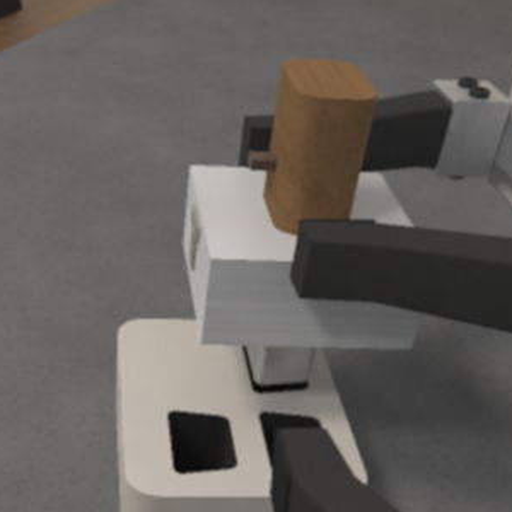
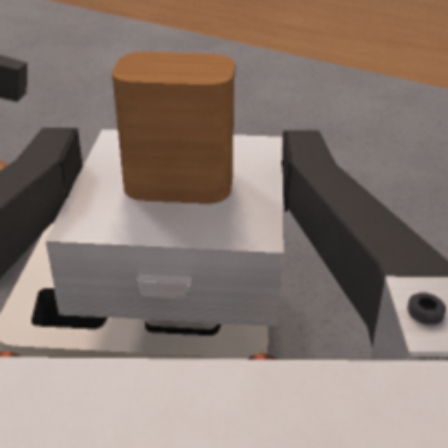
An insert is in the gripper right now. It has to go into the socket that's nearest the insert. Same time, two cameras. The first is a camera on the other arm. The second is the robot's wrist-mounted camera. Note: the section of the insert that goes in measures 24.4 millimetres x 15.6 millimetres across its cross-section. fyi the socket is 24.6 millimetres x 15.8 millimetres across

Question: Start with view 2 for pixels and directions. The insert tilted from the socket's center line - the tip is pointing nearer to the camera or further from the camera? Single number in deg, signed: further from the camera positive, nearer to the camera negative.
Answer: 0

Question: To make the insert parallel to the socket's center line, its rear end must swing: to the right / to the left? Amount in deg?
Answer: 0°

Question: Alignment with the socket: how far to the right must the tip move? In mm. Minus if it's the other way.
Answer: 0

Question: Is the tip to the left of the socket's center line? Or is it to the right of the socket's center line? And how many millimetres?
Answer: 0 mm
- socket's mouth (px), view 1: (275,367)
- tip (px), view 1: (276,360)
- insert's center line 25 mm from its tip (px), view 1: (291,277)
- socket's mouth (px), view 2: (184,313)
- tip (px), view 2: (184,307)
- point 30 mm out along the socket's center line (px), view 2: (180,230)
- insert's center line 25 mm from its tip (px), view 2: (181,238)
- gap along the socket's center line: 2 mm
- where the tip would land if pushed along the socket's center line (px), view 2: (184,313)
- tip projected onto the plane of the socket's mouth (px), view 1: (274,367)
